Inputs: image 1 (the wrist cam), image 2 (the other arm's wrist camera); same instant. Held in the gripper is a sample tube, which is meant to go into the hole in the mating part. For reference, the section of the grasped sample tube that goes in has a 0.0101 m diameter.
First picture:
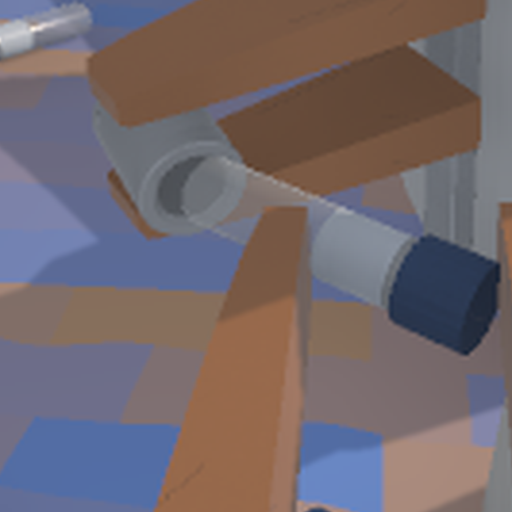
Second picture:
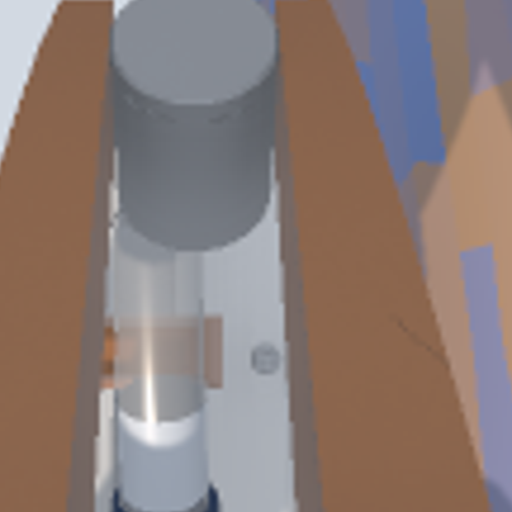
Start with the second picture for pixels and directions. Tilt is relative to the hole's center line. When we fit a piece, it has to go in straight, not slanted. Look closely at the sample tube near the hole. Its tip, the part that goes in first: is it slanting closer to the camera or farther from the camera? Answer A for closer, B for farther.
B

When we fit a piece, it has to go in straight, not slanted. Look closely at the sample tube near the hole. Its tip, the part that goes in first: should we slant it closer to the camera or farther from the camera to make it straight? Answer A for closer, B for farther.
A

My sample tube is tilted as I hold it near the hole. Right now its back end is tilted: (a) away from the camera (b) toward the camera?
b

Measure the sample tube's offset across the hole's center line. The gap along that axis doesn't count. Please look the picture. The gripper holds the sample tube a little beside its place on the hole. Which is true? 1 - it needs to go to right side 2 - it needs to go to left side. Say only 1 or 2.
1

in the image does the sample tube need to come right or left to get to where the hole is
right
